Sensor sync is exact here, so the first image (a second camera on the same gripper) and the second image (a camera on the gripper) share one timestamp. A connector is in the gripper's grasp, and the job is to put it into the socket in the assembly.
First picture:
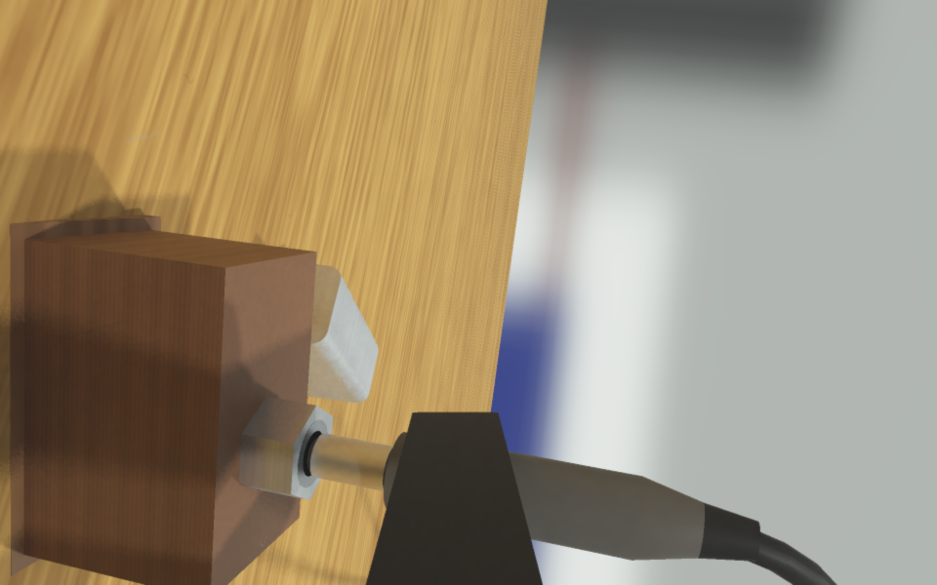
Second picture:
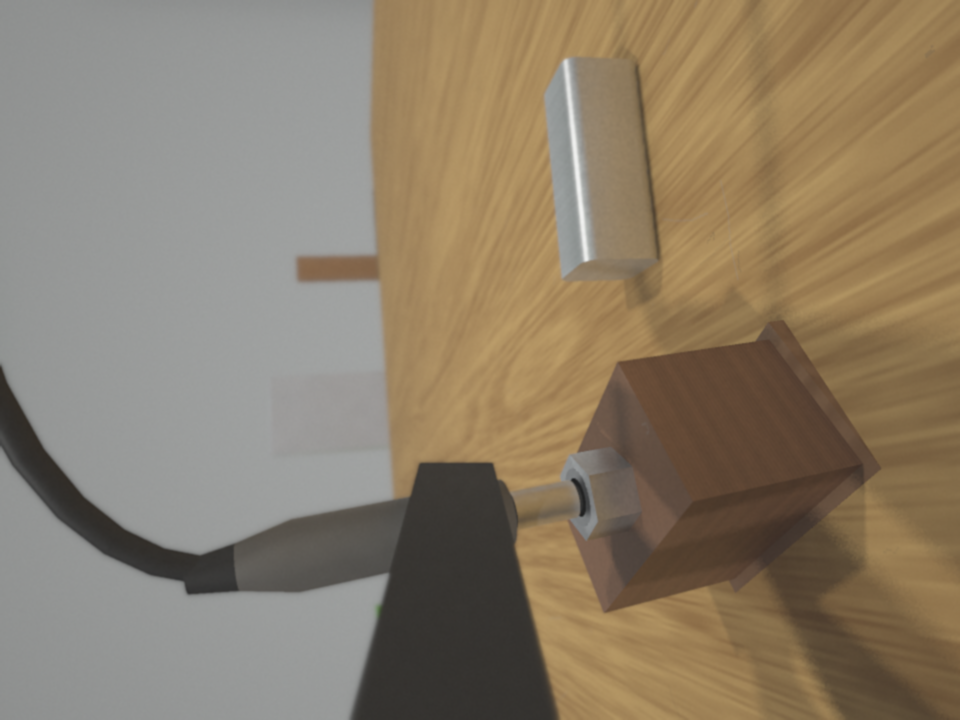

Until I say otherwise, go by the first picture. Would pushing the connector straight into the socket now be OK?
Yes. It's lined up and straight, so slide it straight in.
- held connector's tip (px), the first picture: (314, 453)
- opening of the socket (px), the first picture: (313, 453)
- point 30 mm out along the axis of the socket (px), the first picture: (550, 499)
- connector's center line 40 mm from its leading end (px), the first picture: (638, 517)
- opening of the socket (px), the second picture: (577, 497)
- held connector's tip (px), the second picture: (576, 497)
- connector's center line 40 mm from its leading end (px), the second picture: (294, 555)
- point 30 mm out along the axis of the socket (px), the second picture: (372, 539)
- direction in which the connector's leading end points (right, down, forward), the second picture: [0.96, -0.13, 0.27]
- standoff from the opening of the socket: 0.2 mm
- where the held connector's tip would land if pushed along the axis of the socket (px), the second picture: (577, 497)
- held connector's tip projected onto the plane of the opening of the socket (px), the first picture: (312, 453)
